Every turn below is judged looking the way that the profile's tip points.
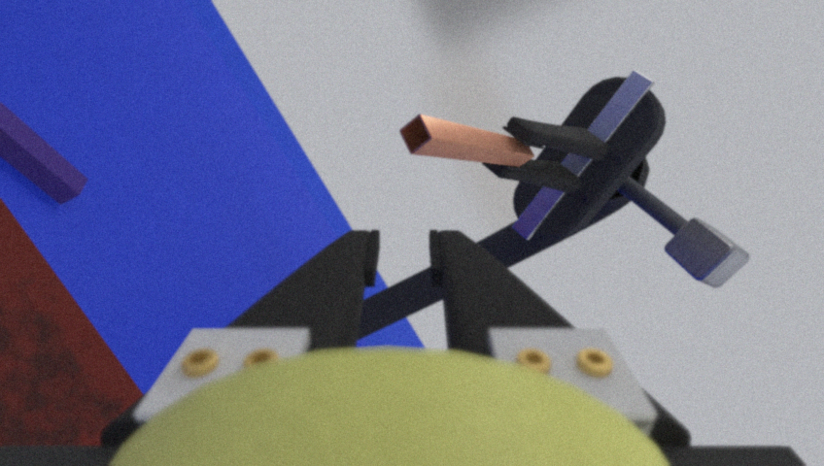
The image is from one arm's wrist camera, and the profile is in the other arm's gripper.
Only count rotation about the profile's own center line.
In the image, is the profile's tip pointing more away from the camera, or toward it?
Toward
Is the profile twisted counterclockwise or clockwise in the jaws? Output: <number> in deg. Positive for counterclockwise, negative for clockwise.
22
